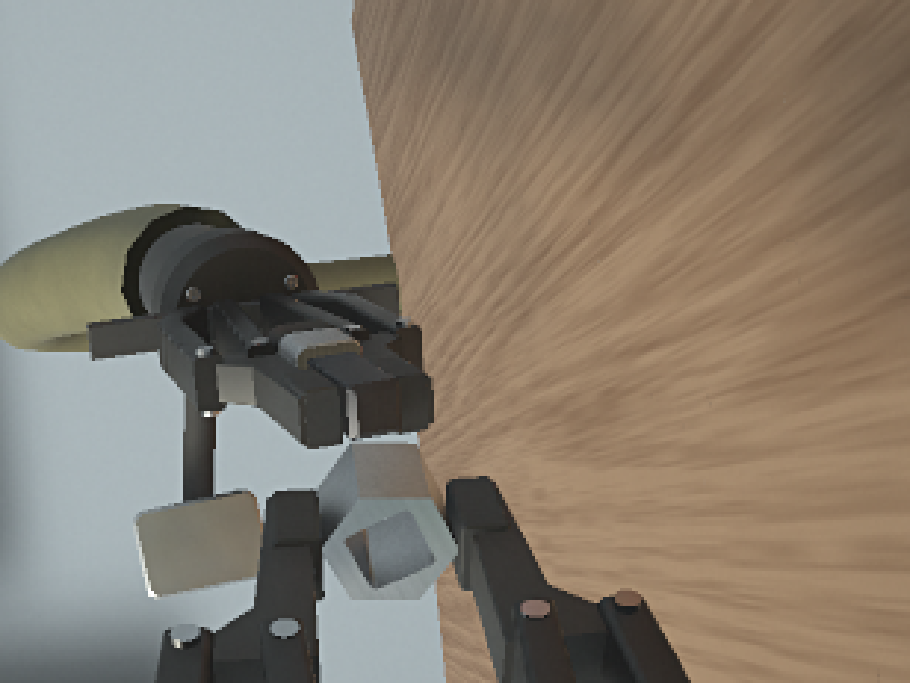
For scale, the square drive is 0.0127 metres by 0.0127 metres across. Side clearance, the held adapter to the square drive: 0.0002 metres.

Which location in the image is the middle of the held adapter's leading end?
(379, 491)
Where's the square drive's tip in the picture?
(377, 411)
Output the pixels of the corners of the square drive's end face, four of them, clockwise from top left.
(353, 392), (397, 385), (400, 430), (356, 437)
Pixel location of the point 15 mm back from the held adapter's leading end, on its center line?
(386, 530)
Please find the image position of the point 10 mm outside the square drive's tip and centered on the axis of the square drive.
(393, 423)
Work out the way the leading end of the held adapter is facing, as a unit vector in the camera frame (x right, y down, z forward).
[0.06, -0.36, 0.93]
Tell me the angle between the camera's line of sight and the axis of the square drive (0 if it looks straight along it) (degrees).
26
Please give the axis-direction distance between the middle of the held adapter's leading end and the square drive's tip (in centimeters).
2.5
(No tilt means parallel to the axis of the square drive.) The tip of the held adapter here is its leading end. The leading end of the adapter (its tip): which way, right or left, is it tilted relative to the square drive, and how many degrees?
Right, 14°
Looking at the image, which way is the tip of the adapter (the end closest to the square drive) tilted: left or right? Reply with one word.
right
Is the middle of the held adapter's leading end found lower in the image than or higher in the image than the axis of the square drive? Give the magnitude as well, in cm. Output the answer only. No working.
0.9 cm lower
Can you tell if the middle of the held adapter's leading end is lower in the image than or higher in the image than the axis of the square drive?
Lower
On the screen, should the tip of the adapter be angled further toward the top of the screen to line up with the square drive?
No
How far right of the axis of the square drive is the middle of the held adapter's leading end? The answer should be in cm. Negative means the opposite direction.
-0.9
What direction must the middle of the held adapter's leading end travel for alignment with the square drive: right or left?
Right
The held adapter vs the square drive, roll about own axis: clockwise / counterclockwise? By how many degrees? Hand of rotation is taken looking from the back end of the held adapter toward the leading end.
25° counterclockwise
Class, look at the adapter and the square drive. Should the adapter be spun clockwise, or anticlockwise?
clockwise
